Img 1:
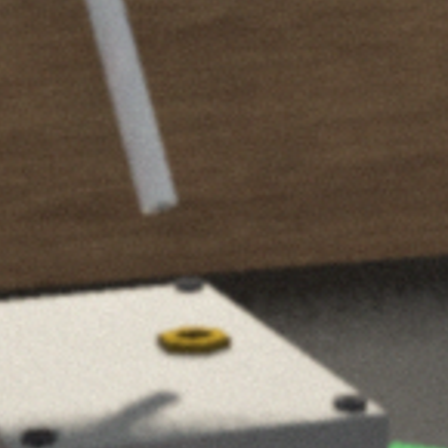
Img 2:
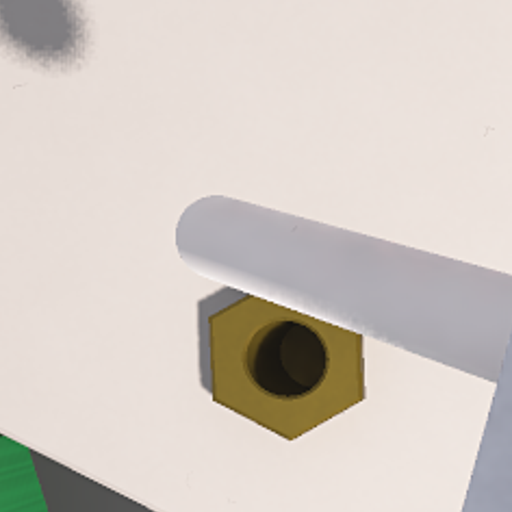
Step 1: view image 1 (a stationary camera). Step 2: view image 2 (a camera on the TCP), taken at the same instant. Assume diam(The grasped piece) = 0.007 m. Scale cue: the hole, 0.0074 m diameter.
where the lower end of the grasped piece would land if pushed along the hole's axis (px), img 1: (163, 345)
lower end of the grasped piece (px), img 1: (159, 206)
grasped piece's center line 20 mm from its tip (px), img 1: (134, 113)
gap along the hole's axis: 29 mm
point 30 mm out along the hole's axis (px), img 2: (239, 366)
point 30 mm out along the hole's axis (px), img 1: (190, 191)
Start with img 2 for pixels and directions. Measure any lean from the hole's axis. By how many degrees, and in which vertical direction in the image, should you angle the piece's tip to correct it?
8° down
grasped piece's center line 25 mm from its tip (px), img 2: (330, 273)
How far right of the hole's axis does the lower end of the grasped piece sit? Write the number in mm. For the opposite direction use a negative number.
-1
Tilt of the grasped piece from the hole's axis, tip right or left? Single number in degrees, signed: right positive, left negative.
-26
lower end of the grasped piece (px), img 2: (218, 237)
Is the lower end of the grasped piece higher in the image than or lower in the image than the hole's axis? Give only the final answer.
higher
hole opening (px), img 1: (193, 334)
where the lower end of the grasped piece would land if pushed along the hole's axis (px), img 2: (266, 247)
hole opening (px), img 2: (285, 358)
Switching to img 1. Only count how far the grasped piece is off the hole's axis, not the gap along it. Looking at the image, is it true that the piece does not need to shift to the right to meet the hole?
No
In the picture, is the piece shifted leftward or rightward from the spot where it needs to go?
It's shifted leftward.
